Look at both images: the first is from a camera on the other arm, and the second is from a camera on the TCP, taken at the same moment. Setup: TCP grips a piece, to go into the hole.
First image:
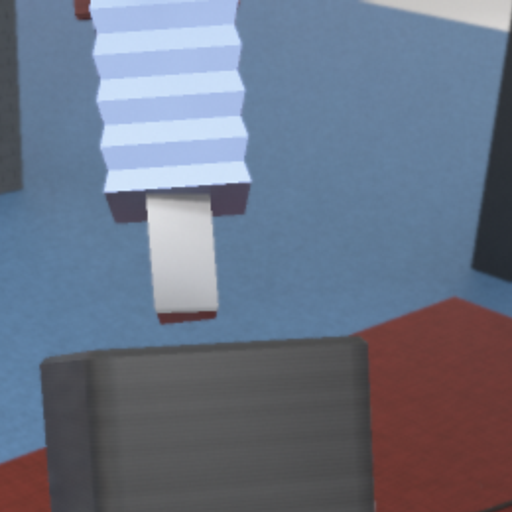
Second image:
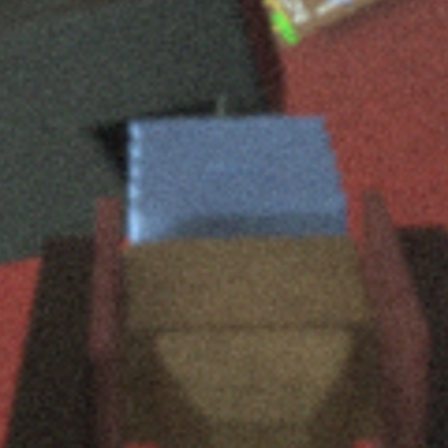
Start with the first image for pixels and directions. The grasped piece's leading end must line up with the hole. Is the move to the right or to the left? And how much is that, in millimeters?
Right, 2 mm

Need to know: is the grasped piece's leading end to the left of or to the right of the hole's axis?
Left

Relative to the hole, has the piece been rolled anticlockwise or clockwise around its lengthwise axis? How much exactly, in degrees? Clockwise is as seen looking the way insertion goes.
Clockwise, 14°

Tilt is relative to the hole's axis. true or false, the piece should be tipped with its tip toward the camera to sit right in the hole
false

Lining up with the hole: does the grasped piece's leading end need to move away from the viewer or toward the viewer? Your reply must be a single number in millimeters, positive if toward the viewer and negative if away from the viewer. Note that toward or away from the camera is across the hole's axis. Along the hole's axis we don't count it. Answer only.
+7

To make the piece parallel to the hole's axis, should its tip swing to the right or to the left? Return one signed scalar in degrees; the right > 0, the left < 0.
-1

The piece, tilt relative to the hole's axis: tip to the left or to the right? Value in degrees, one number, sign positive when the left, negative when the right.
-1
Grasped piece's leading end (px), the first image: (187, 317)
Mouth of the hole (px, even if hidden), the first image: (203, 347)
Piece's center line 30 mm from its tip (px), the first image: (168, 64)
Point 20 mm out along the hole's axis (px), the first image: (193, 170)
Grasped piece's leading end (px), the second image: (225, 146)
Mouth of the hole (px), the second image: (162, 147)
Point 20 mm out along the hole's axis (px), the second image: (151, 221)
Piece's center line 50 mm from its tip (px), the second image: (249, 367)
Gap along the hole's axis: 4 mm
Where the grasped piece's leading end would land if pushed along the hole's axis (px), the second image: (226, 133)
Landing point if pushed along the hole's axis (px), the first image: (189, 349)
